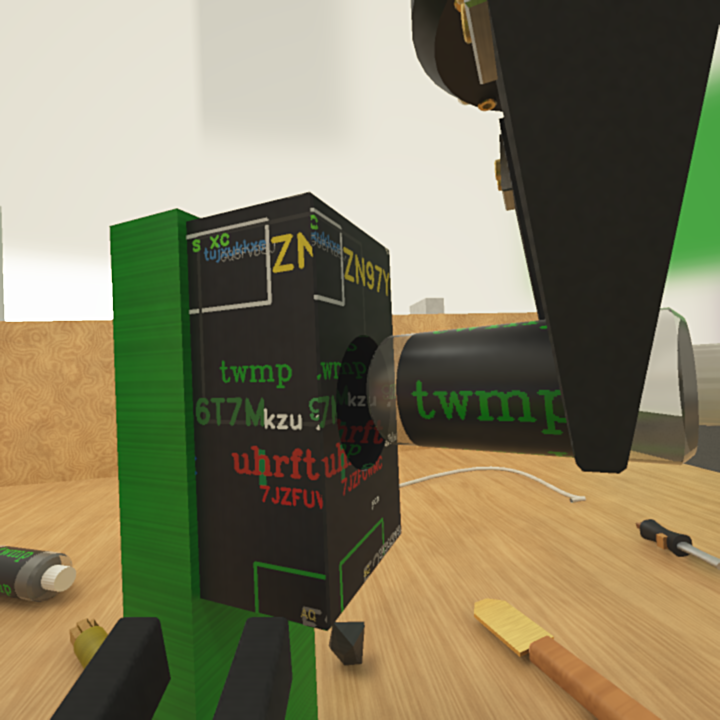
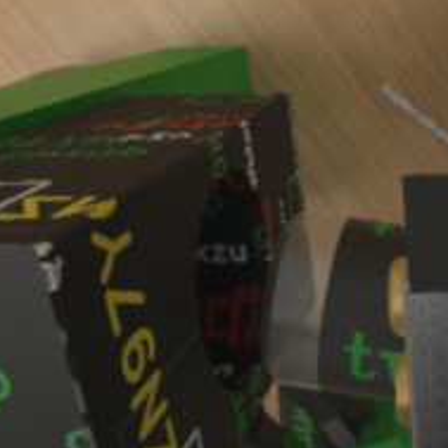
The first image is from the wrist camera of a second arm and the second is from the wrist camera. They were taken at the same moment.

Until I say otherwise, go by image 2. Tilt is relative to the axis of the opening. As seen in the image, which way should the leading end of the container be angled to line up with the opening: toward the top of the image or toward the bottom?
bottom

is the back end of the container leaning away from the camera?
yes

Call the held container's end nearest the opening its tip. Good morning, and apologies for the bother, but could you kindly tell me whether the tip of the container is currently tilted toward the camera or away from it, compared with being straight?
Toward

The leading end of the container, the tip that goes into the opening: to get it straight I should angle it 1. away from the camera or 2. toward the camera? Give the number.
1

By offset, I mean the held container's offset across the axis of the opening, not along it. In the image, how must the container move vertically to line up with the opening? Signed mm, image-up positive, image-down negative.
+3 mm

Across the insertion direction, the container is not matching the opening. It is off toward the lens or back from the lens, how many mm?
Toward the lens, 3 mm.

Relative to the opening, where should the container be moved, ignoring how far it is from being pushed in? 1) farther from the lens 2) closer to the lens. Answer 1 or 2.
1

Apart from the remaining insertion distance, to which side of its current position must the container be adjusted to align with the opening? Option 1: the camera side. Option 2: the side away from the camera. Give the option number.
2
